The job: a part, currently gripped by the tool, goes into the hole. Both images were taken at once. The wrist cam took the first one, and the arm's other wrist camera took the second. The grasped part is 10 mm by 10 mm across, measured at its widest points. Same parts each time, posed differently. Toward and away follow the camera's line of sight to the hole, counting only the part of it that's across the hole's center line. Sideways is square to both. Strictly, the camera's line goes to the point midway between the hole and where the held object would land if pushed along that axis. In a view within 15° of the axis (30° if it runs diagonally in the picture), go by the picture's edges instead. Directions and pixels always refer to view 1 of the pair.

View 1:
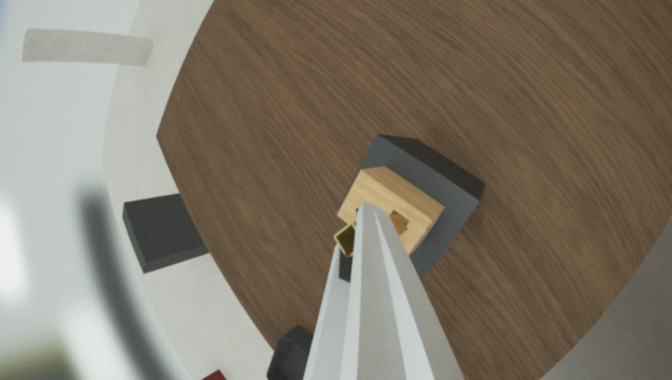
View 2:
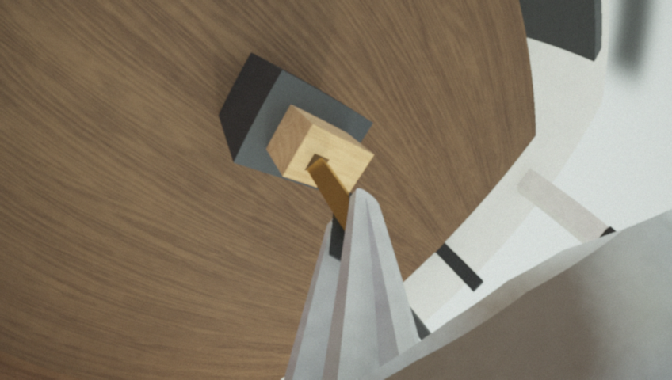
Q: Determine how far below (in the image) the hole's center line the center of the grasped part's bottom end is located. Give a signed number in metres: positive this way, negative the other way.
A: 0.001

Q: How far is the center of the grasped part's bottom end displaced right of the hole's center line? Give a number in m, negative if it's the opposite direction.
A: 0.001

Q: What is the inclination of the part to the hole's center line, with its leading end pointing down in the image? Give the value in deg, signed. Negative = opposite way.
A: 8

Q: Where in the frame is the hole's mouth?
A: (396, 223)

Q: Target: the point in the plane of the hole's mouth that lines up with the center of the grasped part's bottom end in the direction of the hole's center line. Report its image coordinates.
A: (398, 224)

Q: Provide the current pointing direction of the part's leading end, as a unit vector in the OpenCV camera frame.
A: [0.53, 0.01, 0.85]

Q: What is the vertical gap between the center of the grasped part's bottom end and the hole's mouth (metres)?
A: 0.005 m

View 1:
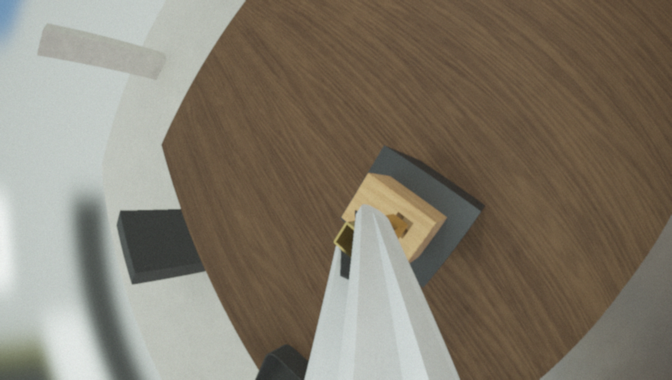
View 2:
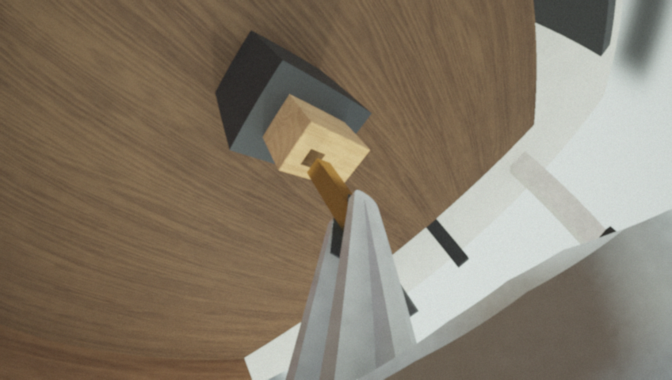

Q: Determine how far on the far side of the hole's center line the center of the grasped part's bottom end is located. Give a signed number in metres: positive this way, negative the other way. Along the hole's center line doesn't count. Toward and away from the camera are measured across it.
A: 0.000

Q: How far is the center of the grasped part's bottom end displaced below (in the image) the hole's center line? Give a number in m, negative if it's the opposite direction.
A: 0.000

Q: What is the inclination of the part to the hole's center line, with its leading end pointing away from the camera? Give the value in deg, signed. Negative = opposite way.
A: 0

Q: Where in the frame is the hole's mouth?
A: (400, 225)

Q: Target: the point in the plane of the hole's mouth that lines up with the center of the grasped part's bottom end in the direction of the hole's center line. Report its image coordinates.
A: (400, 225)

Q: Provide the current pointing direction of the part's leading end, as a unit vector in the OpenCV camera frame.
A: [0.53, 0.01, 0.85]

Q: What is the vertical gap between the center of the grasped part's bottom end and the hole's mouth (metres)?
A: 0.008 m

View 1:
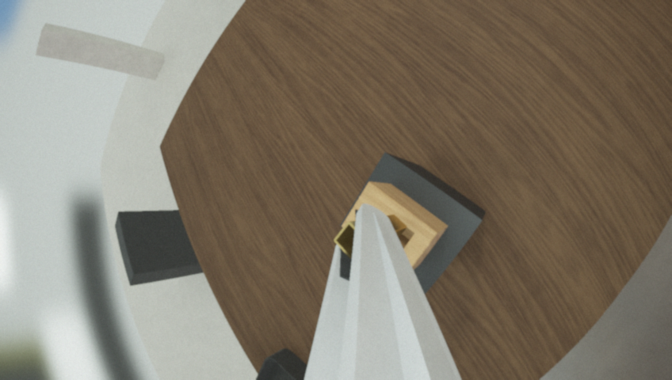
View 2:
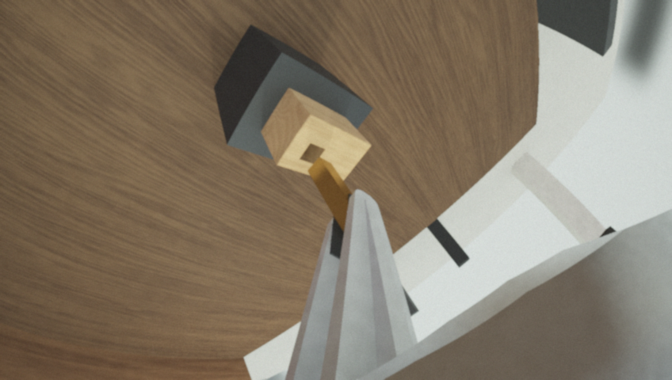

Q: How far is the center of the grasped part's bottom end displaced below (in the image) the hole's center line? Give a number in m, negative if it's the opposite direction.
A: -0.005

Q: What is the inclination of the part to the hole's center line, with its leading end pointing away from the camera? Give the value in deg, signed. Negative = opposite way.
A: 1

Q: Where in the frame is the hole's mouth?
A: (401, 235)

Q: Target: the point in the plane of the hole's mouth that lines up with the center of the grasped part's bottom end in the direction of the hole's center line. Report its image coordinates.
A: (398, 226)

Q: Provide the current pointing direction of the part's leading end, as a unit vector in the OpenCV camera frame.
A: [0.52, 0.02, 0.86]

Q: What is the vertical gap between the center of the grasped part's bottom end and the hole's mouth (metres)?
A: 0.006 m
